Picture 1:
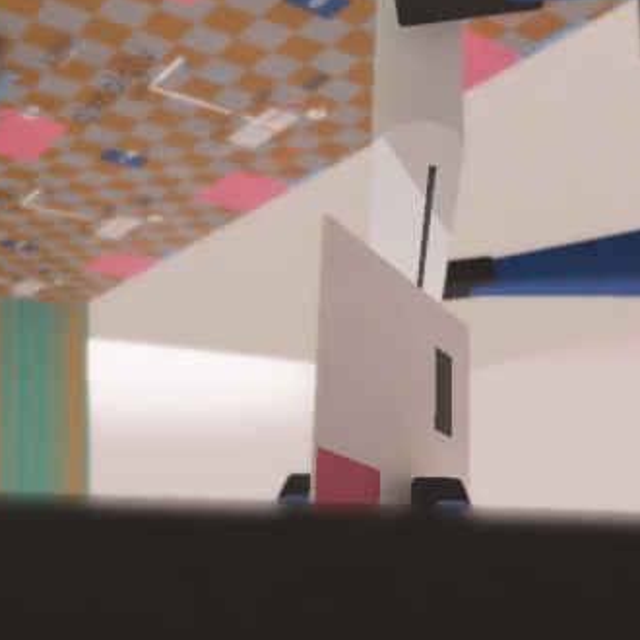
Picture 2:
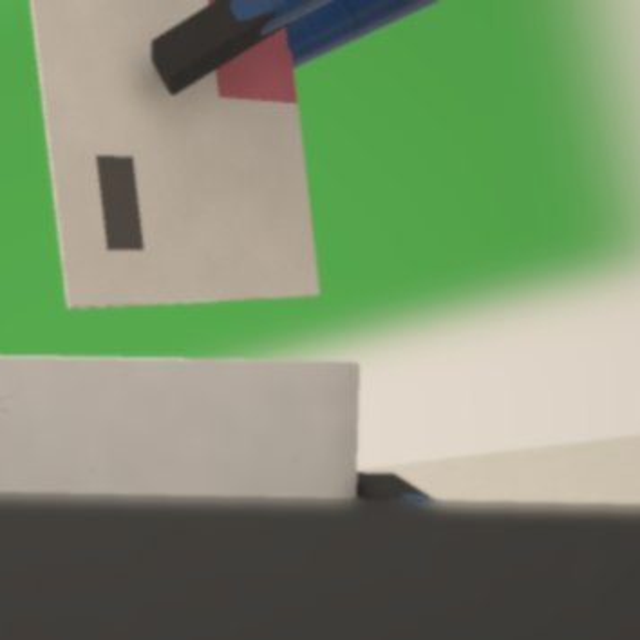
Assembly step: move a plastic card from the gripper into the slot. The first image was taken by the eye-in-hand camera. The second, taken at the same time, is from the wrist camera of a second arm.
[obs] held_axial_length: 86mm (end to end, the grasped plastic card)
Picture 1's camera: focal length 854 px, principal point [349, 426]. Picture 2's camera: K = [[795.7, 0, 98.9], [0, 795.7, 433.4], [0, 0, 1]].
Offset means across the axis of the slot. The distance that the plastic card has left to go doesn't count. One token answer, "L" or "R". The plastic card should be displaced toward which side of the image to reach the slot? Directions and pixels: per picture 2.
L
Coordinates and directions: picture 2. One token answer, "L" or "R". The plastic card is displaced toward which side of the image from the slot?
R
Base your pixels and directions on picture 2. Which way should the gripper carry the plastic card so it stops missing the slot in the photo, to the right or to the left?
It should carry it to the left.
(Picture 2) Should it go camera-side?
Yes.
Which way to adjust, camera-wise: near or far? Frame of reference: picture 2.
Near.
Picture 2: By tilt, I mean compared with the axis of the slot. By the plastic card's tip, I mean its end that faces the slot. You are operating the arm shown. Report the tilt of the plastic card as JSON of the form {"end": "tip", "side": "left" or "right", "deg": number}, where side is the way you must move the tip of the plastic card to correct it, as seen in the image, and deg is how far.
{"end": "tip", "side": "left", "deg": 8}
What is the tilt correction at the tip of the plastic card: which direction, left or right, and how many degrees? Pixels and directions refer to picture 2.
Left, 8°
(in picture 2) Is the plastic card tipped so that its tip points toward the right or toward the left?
Its tip points toward the right.
